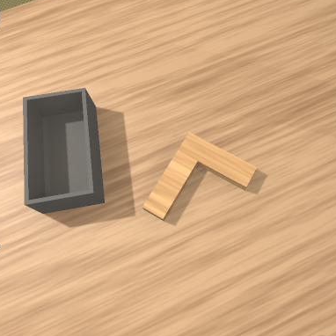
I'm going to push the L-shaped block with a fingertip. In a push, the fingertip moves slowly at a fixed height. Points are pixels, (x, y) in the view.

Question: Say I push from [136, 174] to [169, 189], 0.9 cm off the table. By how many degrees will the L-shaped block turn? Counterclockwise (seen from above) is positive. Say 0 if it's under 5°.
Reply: 11
